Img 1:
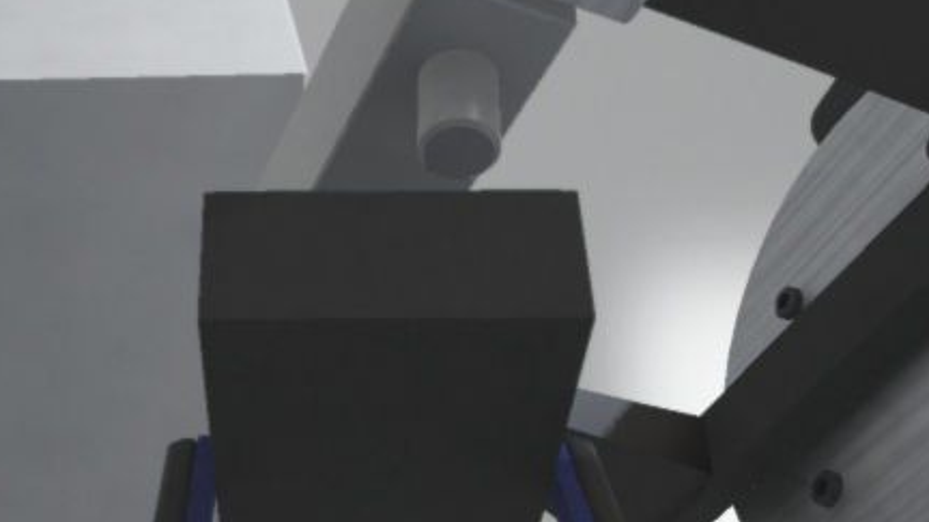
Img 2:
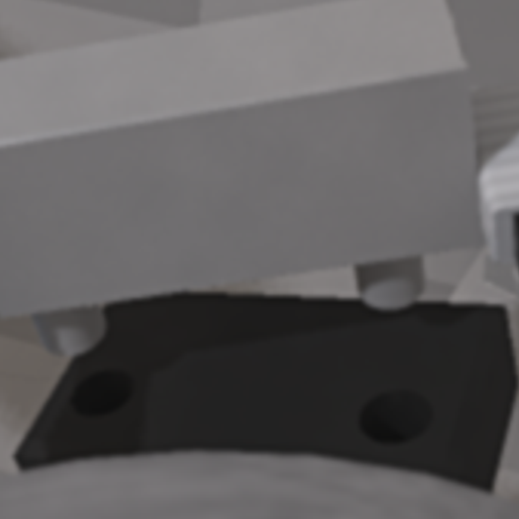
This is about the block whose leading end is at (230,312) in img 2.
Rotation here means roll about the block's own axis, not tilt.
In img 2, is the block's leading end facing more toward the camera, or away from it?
Away
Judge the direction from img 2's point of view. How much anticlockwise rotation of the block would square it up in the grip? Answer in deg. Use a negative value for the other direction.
0.0
